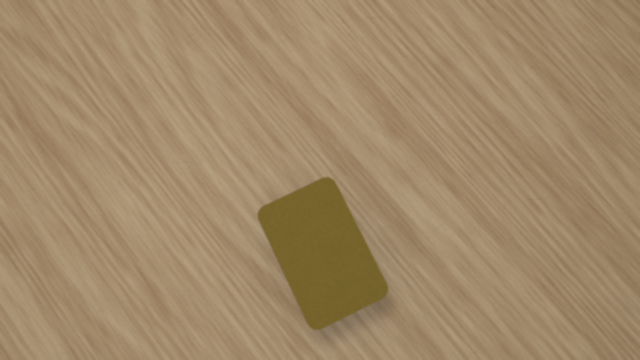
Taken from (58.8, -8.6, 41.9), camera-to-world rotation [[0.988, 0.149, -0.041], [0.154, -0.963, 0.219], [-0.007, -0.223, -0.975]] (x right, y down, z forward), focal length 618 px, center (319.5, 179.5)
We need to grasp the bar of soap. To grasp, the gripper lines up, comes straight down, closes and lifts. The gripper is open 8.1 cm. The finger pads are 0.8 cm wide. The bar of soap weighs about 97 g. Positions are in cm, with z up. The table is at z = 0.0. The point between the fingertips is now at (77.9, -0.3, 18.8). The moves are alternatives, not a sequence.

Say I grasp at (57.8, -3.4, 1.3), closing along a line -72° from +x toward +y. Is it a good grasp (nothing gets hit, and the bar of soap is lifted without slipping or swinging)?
No.

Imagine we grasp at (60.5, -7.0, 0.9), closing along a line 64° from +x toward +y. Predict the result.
It slips out as the fingers close.

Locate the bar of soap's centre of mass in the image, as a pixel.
(321, 253)

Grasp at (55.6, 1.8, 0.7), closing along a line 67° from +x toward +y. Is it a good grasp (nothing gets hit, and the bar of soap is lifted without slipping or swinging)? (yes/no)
no

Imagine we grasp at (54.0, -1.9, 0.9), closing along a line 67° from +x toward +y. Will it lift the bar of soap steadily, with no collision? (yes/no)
no

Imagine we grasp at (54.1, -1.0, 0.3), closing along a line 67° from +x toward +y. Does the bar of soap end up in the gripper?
No

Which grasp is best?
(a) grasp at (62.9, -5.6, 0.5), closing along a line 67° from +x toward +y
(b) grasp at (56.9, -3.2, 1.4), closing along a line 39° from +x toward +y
(b)

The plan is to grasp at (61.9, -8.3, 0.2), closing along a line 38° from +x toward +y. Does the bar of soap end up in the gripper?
No.
